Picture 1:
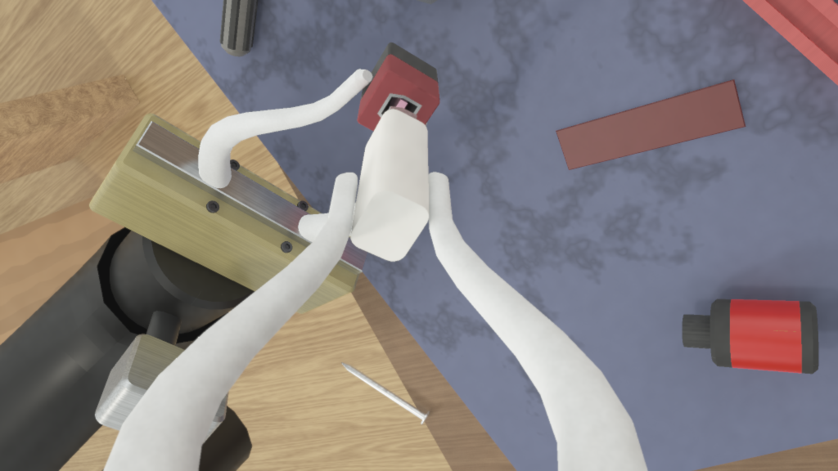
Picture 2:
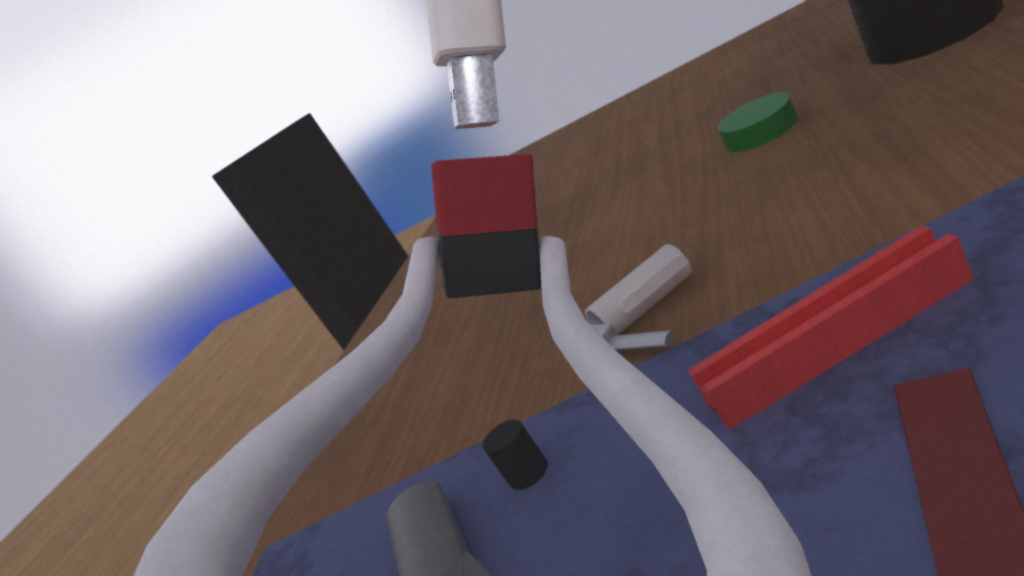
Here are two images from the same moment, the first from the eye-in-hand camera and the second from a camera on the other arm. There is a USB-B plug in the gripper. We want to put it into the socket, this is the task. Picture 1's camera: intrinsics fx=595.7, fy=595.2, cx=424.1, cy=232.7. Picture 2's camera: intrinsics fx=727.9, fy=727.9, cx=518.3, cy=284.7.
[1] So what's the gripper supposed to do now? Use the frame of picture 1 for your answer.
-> Twist the USB-B plug 3° clockwise, as seen from its rear end. Then push it straight in.
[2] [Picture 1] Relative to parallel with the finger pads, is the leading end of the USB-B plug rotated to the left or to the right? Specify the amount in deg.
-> 1° right
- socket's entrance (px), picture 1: (398, 111)
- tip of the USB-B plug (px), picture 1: (397, 120)
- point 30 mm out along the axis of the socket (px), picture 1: (396, 164)
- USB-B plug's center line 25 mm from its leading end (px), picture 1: (394, 163)
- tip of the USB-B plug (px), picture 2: (476, 125)
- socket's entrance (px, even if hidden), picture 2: (479, 158)
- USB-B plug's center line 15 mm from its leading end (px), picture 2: (466, 41)
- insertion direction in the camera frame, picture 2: [0.08, 0.99, 0.15]
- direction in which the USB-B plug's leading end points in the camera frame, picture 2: [0.10, 0.98, 0.14]
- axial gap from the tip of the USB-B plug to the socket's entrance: 5.9 mm
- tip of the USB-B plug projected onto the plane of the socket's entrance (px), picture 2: (478, 158)
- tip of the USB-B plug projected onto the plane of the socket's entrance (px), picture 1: (398, 111)
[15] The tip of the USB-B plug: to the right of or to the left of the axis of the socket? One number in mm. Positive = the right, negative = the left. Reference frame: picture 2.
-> 0.0
